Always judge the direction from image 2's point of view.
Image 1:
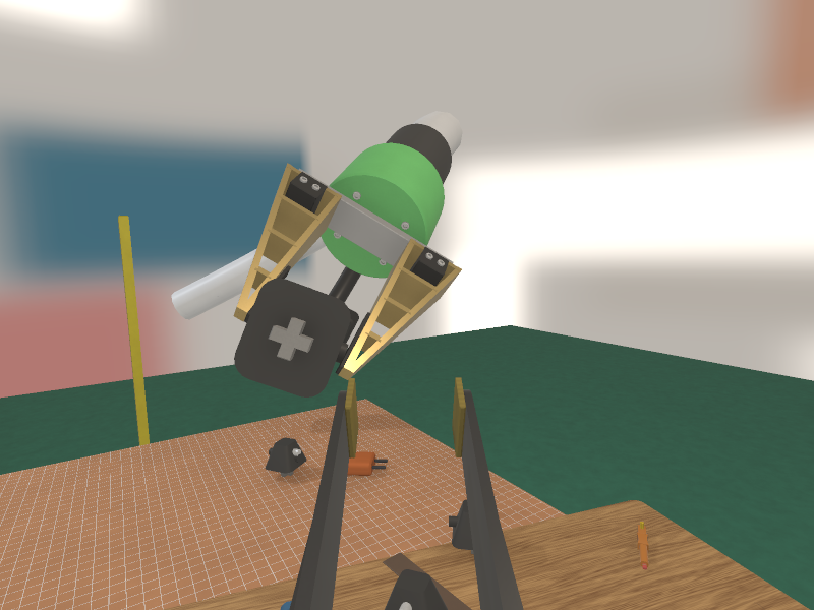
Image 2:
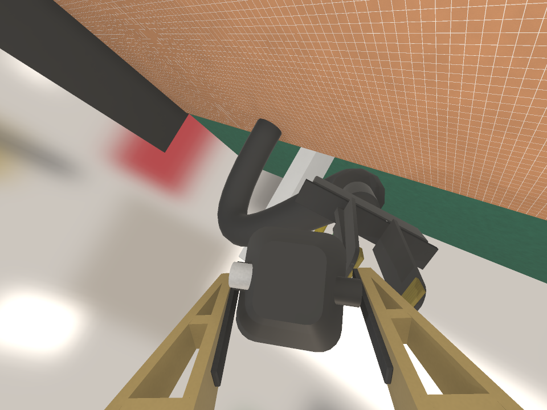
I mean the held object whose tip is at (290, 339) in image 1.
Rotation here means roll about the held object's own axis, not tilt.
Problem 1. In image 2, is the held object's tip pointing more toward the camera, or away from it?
Away

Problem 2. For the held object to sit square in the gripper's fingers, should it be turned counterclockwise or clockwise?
Counterclockwise

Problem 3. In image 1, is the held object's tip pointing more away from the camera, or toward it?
Toward
